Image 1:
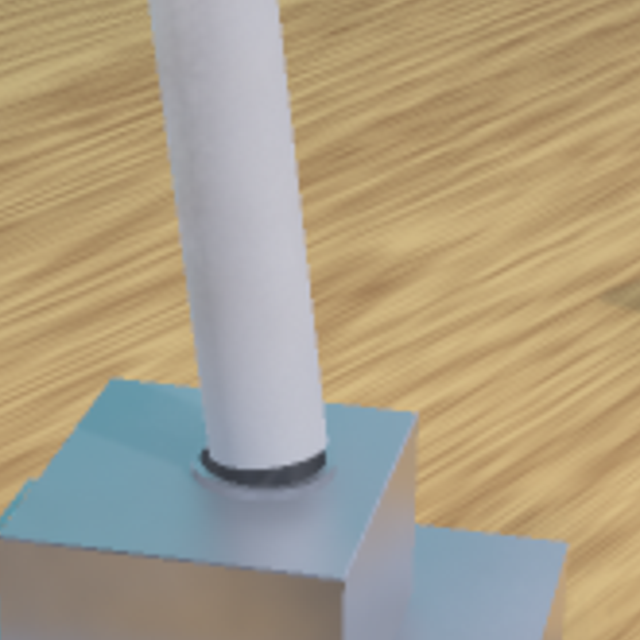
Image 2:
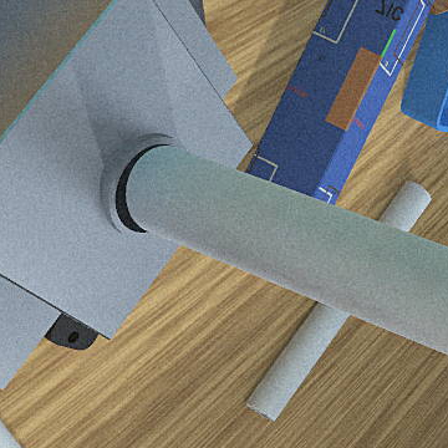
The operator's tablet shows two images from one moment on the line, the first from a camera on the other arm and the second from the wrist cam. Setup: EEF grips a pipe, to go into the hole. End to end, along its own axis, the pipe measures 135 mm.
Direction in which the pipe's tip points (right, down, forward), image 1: [0.07, 0.91, 0.40]
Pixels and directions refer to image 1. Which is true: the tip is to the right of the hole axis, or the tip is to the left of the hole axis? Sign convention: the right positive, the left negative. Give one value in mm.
0.6
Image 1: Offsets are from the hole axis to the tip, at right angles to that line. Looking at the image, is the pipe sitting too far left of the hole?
No
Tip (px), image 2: (163, 190)
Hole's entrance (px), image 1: (263, 457)
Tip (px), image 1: (268, 446)
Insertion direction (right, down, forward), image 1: [-0.05, 0.88, 0.48]
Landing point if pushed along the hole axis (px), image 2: (157, 187)
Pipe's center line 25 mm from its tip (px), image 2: (277, 234)
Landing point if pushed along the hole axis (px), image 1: (268, 455)
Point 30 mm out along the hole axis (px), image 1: (263, 239)
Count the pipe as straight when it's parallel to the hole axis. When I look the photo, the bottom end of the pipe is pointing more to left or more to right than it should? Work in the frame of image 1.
right
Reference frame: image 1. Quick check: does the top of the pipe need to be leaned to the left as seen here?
No.
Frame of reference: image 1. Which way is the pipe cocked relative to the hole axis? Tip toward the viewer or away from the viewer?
Toward
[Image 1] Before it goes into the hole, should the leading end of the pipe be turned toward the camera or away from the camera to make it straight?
away
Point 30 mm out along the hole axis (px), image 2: (295, 264)
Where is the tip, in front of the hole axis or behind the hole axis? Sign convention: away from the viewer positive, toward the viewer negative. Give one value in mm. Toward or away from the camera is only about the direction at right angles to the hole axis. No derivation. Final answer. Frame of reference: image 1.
0.6
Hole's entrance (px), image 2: (153, 189)
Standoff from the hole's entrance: 1.3 mm
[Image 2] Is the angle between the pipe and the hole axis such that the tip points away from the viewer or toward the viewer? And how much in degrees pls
7° away
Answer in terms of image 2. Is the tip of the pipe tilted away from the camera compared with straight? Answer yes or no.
yes
